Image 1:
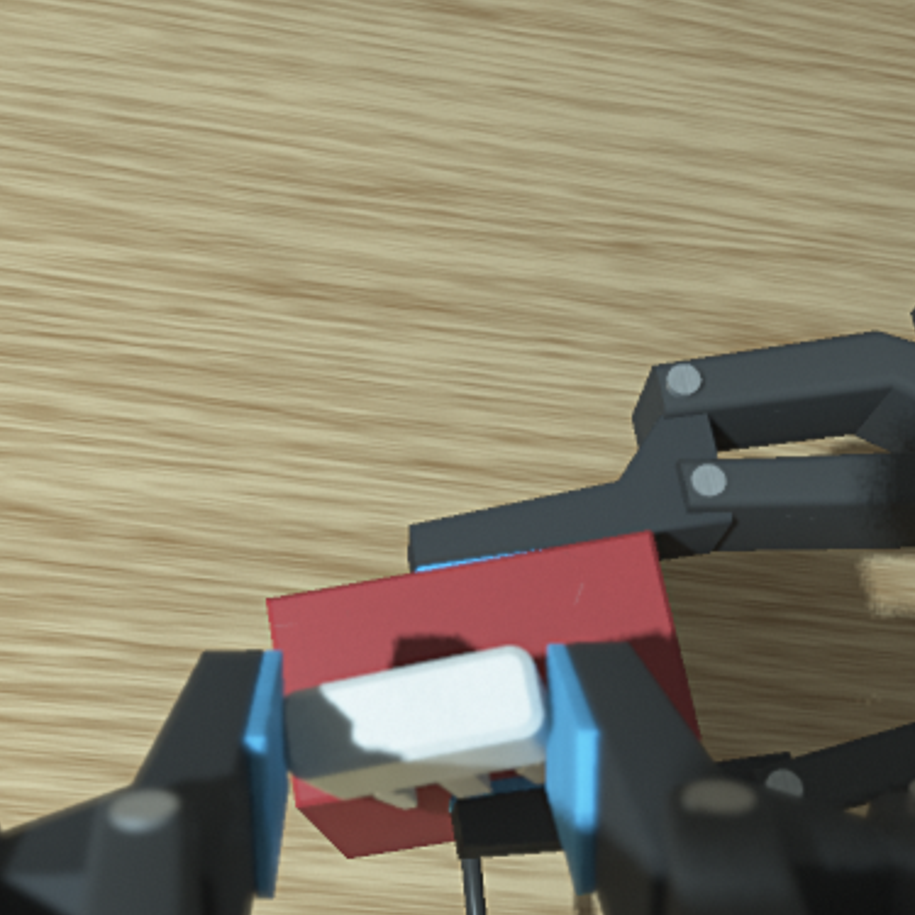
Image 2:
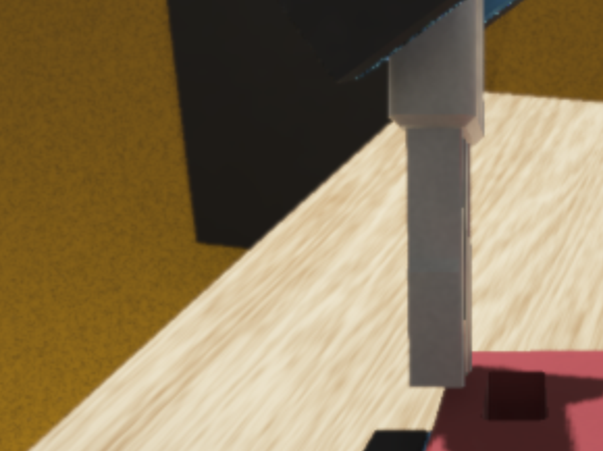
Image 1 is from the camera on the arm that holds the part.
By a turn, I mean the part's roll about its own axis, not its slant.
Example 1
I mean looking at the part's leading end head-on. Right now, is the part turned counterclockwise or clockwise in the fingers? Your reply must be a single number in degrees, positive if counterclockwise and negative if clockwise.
-8
